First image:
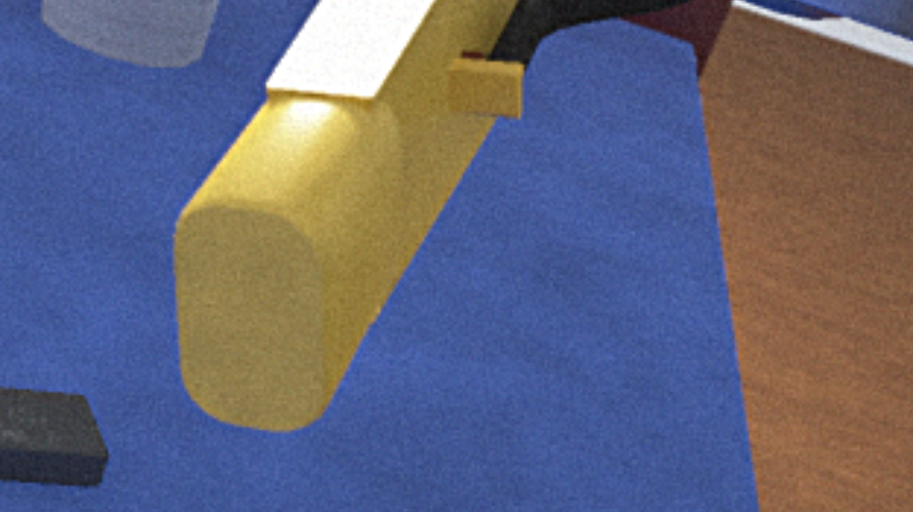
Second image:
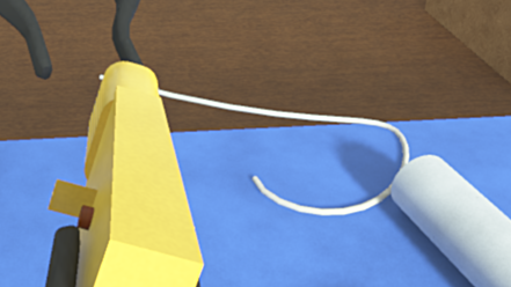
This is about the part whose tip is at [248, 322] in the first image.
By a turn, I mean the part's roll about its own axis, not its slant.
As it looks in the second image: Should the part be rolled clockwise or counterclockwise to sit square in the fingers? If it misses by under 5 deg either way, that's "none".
counterclockwise
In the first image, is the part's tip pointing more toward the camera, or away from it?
toward
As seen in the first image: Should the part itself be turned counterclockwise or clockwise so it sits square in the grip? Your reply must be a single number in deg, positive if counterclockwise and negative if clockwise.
-17
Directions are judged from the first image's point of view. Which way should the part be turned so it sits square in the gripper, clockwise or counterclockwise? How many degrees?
clockwise, 17 deg
